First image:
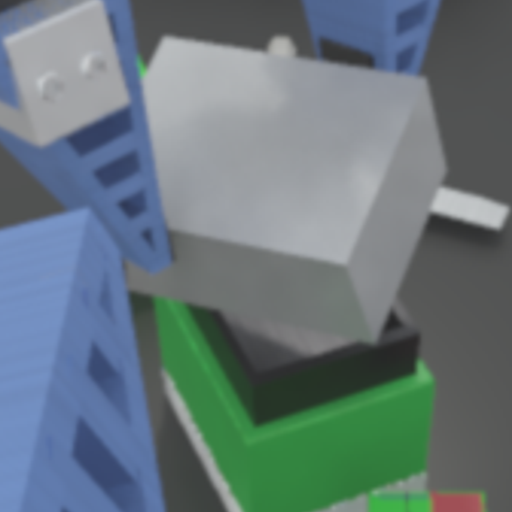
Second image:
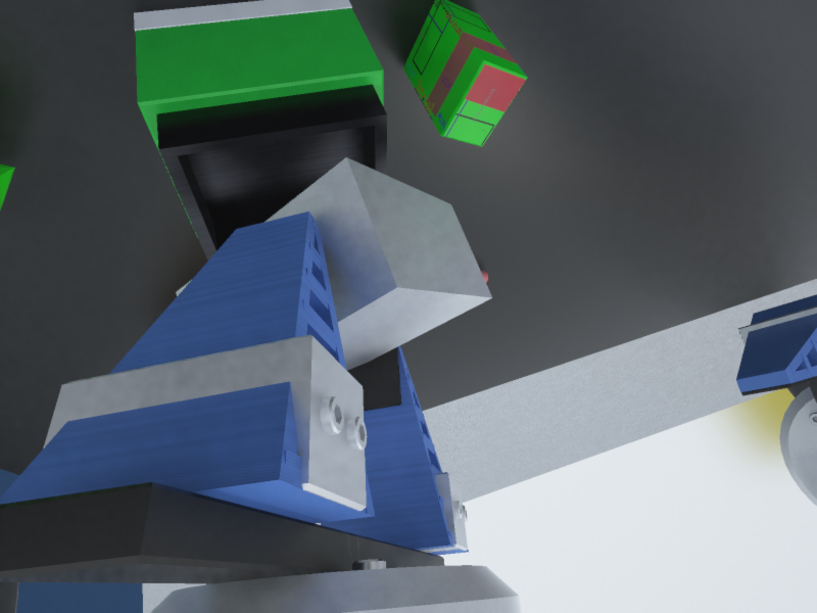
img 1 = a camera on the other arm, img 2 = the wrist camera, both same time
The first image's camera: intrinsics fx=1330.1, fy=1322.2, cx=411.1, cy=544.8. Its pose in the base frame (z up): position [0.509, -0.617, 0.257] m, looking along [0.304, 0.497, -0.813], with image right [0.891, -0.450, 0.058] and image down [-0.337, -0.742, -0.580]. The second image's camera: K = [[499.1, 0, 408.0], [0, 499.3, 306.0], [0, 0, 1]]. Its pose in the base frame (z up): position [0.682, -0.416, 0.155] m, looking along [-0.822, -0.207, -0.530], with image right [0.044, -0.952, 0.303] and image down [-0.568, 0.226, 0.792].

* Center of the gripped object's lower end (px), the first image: (286, 230)
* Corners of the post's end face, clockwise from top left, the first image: (161, 229), (319, 186), (421, 332), (252, 386)
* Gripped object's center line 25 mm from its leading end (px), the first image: (252, 150)
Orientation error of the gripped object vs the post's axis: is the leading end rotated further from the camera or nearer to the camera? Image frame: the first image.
Further
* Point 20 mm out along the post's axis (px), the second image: (306, 252)
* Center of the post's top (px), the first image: (288, 279)
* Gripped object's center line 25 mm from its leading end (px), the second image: (353, 340)
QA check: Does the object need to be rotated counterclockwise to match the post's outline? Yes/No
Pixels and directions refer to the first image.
No
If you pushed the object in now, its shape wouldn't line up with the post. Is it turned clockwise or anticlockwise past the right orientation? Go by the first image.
It's turned anticlockwise past it.
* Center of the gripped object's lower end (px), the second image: (319, 245)
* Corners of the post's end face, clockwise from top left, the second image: (158, 149), (387, 114), (386, 227), (209, 263)
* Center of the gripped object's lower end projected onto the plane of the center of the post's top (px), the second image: (305, 197)
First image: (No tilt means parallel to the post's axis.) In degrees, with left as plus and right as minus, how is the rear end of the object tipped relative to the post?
+14°
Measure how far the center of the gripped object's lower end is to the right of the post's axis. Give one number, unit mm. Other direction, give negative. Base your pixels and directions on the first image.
0
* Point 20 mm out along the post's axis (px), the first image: (286, 207)
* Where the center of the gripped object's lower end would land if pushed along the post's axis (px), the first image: (287, 292)
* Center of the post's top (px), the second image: (290, 195)
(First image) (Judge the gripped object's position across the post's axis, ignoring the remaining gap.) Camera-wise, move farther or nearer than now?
Farther
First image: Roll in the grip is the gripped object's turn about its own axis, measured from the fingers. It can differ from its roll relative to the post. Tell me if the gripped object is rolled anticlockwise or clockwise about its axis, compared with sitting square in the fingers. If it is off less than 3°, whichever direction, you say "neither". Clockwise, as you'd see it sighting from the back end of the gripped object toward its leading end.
Anticlockwise
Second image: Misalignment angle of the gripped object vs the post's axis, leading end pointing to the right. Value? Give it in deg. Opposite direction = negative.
-4
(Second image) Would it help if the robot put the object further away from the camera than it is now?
No
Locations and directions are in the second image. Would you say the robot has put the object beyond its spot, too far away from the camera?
Yes
